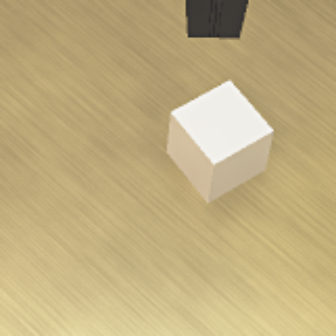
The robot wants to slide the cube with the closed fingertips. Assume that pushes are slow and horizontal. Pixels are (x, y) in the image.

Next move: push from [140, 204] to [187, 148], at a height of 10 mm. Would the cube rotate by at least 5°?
Yes
